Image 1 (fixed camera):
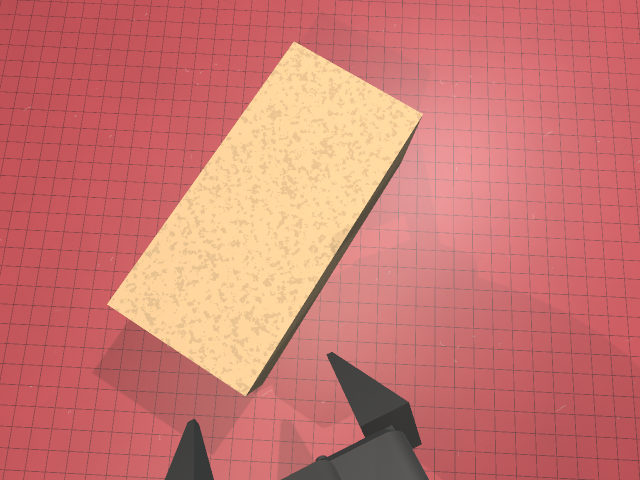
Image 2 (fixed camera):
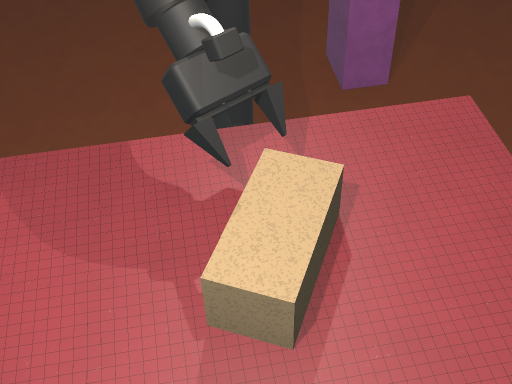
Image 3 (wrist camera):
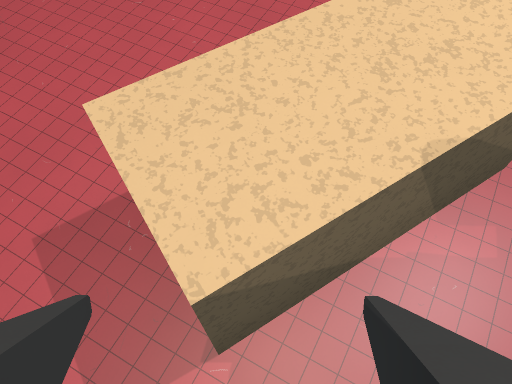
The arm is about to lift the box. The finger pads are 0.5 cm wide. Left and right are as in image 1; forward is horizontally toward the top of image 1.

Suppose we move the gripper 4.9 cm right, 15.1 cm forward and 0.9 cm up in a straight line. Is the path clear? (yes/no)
yes
